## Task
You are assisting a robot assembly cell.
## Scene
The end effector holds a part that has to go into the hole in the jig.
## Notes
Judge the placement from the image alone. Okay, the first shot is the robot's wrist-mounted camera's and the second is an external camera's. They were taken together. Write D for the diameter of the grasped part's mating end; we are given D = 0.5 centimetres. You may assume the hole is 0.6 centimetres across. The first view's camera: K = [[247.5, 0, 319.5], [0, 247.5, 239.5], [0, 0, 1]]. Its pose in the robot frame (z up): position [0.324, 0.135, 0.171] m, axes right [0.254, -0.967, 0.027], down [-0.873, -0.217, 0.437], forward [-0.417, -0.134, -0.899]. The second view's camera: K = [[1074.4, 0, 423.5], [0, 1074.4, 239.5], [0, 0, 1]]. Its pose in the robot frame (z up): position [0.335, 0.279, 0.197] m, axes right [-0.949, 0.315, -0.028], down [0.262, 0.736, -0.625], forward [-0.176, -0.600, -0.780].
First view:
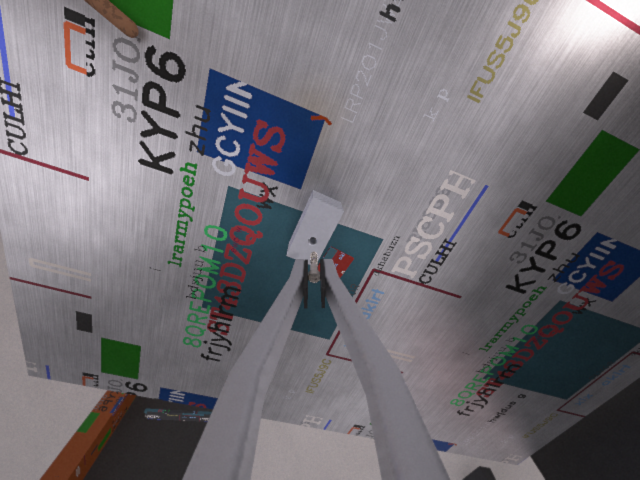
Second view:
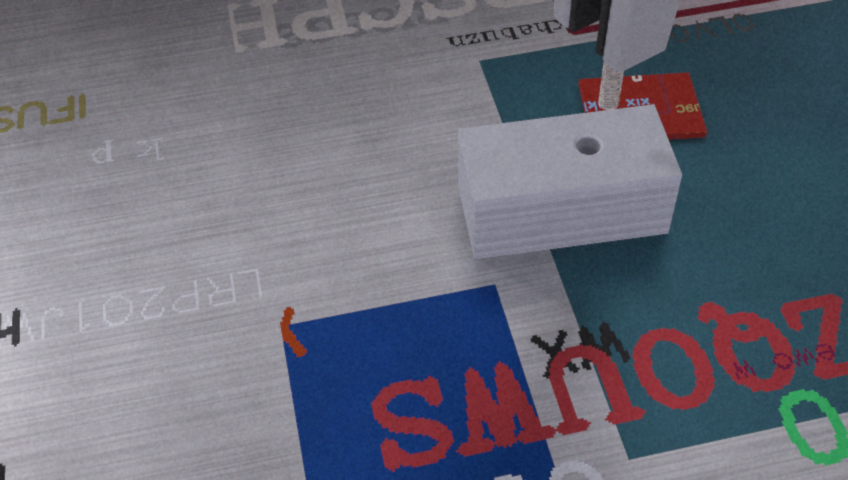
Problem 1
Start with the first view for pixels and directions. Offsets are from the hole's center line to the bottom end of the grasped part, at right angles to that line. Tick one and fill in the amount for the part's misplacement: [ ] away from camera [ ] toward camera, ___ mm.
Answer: Away from camera, 5.6 mm

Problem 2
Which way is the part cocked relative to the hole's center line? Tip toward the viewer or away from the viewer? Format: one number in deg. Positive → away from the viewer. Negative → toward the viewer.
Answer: 0

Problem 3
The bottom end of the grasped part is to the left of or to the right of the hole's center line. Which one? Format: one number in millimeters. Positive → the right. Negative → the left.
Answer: 0.8

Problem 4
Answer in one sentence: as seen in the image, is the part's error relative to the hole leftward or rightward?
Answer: Its error is rightward.
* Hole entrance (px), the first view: [312, 241]
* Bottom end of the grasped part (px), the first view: [313, 254]
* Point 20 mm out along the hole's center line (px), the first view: [312, 254]
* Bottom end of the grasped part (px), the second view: [608, 103]
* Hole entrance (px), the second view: [588, 144]
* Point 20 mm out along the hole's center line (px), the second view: [596, 84]
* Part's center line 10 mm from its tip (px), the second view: [612, 72]
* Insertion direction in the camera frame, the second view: [0.03, 0.62, 0.78]
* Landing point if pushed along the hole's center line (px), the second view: [604, 133]
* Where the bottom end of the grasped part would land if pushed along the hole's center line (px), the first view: [313, 247]
